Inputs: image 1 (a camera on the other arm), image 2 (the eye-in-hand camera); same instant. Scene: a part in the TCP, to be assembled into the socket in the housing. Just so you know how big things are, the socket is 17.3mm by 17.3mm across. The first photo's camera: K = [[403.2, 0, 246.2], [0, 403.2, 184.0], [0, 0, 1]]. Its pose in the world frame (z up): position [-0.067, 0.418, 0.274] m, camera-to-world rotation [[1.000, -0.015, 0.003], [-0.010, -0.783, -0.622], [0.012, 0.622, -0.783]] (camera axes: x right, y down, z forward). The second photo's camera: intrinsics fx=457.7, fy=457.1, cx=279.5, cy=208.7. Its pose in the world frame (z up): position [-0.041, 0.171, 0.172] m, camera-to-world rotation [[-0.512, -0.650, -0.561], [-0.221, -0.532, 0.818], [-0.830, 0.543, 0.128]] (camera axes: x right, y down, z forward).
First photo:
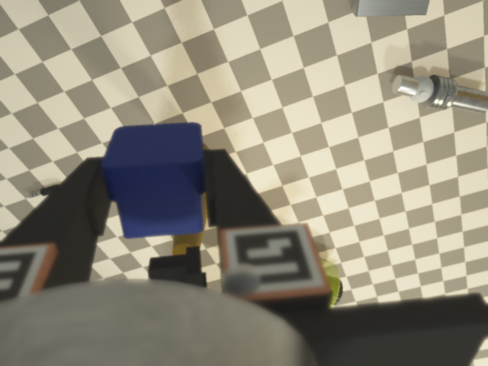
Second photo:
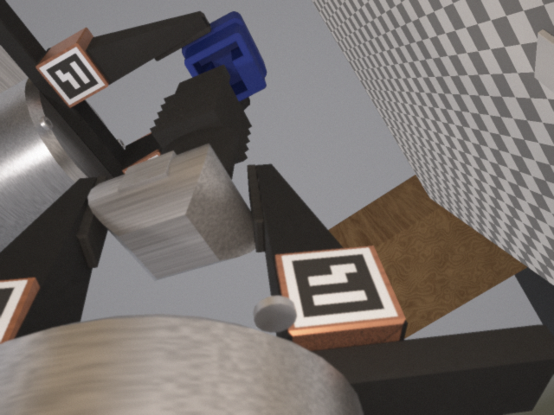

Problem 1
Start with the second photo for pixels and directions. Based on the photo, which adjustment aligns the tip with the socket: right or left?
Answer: right
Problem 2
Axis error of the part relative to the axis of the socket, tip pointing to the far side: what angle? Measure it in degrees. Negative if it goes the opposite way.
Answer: -5
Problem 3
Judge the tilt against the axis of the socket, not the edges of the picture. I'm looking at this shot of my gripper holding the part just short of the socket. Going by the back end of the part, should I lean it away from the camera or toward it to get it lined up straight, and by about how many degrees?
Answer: Toward the camera, 5°
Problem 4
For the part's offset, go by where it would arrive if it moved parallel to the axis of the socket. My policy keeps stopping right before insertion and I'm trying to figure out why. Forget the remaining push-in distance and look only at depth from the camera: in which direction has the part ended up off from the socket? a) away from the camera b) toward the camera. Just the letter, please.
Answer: a
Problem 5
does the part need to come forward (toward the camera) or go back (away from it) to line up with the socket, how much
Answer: forward, 0.9 mm
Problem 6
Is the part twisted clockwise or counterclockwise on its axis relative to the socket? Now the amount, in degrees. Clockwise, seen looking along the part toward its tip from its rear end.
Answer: clockwise, 2°
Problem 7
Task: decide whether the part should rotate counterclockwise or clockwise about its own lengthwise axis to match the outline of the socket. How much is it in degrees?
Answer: counterclockwise, 2°
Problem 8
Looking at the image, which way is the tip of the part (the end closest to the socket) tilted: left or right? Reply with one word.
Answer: right
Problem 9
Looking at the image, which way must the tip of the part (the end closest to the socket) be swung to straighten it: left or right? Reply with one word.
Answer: left
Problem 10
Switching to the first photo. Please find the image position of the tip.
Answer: [174, 261]
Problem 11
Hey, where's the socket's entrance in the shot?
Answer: [165, 213]
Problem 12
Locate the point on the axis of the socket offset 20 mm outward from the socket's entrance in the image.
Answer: [172, 262]
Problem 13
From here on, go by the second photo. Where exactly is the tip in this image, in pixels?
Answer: [213, 94]
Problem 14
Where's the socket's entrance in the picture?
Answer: [226, 74]
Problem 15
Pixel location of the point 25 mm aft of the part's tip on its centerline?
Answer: [202, 134]
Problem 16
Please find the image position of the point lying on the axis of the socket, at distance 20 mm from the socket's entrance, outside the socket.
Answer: [228, 96]
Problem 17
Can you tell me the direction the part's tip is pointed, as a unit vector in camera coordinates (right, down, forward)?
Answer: [0.02, -0.65, 0.76]
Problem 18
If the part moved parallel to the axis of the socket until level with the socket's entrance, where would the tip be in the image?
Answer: [213, 77]
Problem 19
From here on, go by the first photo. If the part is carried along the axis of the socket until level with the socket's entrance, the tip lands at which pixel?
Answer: [169, 222]
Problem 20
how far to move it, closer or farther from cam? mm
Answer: farther, 4.7 mm
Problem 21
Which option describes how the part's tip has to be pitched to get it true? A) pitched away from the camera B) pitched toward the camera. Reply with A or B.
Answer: B
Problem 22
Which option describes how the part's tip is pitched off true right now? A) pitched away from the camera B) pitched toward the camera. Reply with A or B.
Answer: A
